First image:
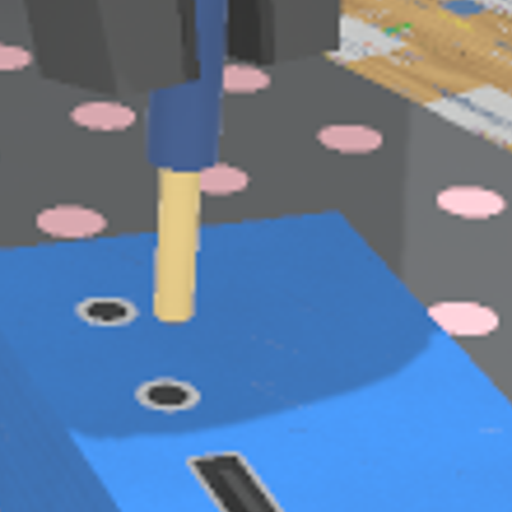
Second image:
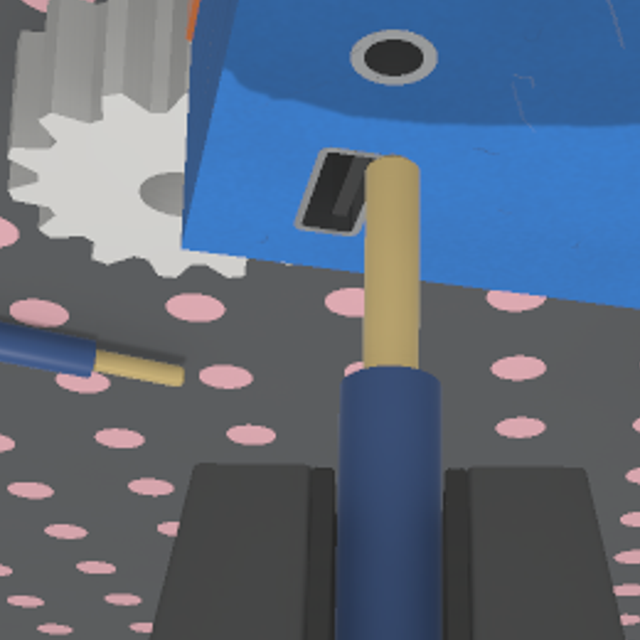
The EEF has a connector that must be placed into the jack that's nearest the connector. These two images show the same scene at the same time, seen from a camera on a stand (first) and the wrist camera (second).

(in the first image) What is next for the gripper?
It's lined up and straight, so slide it straight in.
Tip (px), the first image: (173, 317)
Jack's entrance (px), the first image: (167, 395)
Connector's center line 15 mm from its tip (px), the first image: (180, 184)
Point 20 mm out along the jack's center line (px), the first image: (177, 220)
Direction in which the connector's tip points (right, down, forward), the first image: [-0.05, 0.87, 0.50]
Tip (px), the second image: (393, 165)
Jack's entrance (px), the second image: (393, 57)
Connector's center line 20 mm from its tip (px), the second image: (390, 413)
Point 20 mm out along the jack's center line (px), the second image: (391, 296)
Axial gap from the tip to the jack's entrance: 9 mm
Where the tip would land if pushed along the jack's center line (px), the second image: (394, 59)
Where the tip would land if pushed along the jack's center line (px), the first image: (168, 396)
